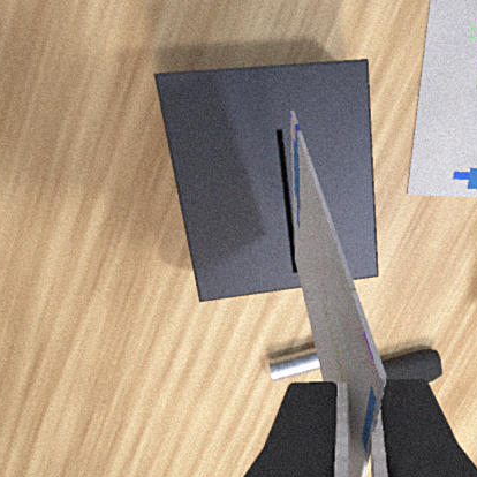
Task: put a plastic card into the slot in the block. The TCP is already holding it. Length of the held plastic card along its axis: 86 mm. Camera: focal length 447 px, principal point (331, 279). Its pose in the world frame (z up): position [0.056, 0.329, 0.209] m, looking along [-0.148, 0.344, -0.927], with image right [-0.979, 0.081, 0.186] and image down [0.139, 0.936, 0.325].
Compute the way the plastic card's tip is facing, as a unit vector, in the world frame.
[0.01, -0.42, -0.91]
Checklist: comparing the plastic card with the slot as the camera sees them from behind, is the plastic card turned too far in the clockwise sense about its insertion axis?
Yes
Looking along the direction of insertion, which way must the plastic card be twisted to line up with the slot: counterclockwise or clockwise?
counterclockwise
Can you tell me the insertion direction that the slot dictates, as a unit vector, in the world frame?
[0.00, 0.00, -1.00]
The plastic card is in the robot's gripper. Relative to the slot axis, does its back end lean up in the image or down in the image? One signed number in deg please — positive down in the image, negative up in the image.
+25
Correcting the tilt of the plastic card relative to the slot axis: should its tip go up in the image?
No
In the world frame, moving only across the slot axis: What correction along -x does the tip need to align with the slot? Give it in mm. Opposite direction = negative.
-0.1
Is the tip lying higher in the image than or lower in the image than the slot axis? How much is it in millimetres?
Higher, 8.5 mm
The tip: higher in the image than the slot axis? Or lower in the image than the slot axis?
Higher
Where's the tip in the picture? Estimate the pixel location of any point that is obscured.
(294, 194)
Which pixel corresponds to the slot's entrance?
(287, 204)
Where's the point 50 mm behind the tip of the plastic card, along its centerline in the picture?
(326, 313)
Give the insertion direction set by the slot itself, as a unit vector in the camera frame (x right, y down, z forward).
[-0.19, -0.32, 0.93]
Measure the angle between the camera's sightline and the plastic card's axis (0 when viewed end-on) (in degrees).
34°
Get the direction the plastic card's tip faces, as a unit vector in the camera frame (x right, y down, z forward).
[-0.21, -0.69, 0.69]
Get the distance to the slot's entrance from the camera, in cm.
17.5 cm
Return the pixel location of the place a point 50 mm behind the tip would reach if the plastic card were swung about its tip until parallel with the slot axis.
(320, 230)
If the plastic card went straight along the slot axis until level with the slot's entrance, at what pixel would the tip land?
(285, 182)
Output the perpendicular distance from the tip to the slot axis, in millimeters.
8.5 mm
